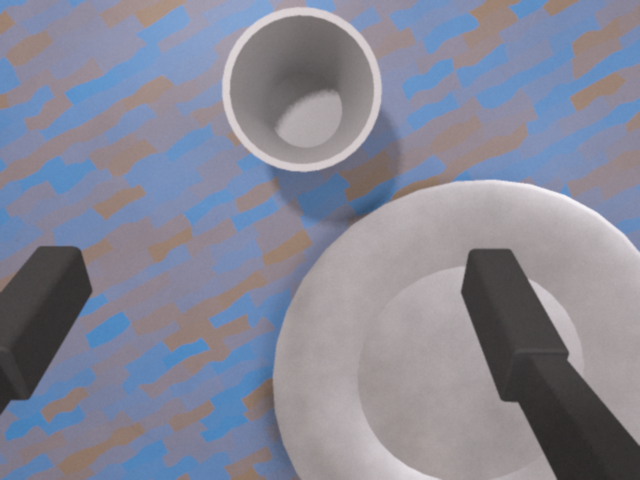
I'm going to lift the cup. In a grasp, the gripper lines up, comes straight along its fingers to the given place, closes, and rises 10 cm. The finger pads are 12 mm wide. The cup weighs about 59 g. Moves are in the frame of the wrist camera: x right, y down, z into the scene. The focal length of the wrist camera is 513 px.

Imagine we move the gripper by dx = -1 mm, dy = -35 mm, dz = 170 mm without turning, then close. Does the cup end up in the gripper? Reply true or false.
false
